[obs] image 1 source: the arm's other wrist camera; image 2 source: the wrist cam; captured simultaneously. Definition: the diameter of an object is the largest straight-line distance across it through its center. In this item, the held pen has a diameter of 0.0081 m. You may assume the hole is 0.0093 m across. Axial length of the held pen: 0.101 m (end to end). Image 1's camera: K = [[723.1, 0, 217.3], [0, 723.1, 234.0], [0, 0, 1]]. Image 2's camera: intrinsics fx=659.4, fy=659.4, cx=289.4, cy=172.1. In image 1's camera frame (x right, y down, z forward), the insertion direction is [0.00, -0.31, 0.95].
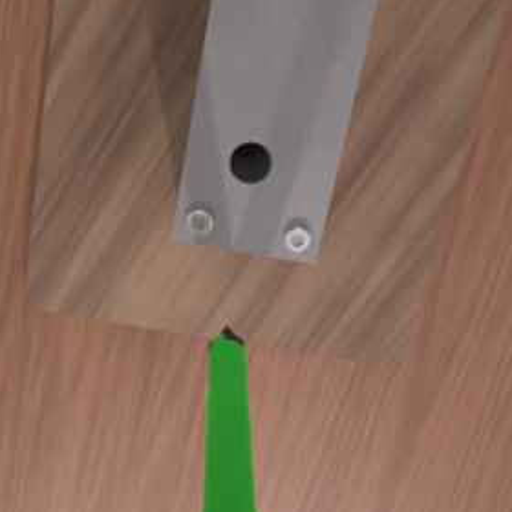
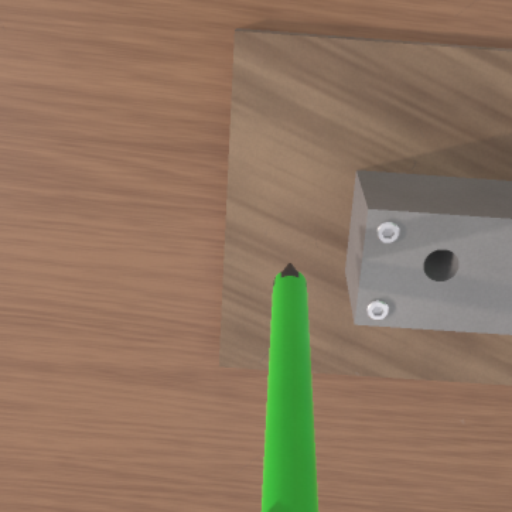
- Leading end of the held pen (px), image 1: (226, 327)
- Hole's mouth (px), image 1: (250, 163)
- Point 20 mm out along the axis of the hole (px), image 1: (255, 186)
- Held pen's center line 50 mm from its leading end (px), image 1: (228, 457)
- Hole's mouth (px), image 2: (441, 265)
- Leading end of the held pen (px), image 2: (289, 264)
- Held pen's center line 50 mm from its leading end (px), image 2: (289, 383)
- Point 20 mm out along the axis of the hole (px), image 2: (460, 304)
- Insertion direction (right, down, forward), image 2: [0.00, -0.31, 0.95]
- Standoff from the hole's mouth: 1.1 mm
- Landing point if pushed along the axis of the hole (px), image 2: (289, 262)
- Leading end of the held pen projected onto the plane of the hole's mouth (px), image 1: (226, 325)
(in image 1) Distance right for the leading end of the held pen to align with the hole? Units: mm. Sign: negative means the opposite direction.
8.3
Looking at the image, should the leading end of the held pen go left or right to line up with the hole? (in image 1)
Right
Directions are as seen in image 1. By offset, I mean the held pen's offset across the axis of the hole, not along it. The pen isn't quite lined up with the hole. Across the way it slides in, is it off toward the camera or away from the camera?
away
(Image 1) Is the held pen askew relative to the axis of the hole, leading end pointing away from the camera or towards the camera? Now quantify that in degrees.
0°
